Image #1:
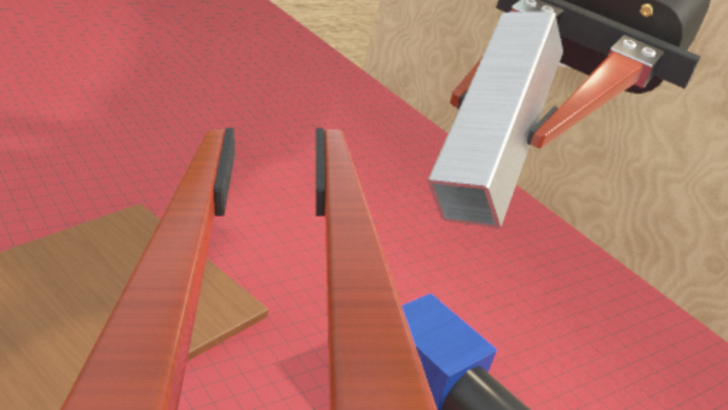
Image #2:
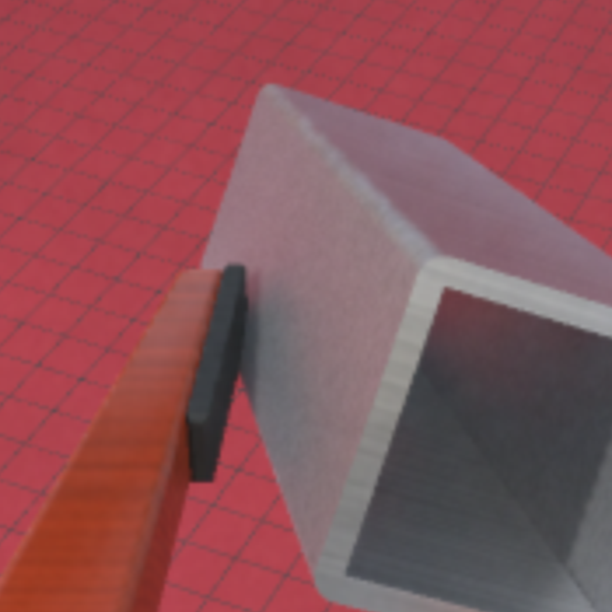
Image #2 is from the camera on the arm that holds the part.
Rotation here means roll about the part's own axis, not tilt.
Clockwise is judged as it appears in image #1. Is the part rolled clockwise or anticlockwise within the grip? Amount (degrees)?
20° anticlockwise

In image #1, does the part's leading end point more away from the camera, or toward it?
Toward
